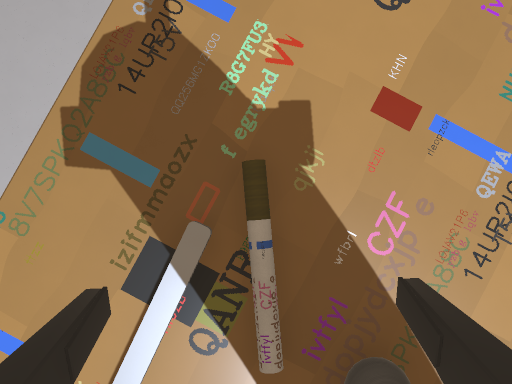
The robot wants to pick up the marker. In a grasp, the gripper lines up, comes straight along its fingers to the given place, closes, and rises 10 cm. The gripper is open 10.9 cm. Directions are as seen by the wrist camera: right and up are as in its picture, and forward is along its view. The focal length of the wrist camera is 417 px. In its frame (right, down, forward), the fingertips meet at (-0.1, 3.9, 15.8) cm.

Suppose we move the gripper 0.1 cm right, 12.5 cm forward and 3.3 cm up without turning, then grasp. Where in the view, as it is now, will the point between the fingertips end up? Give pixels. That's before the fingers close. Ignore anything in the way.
(256, 201)

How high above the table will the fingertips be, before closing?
0.9 cm

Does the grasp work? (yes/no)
yes

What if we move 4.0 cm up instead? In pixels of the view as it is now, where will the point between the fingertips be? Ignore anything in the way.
(253, 189)

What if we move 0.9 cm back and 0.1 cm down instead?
(253, 303)

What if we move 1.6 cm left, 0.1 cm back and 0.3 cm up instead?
(212, 288)
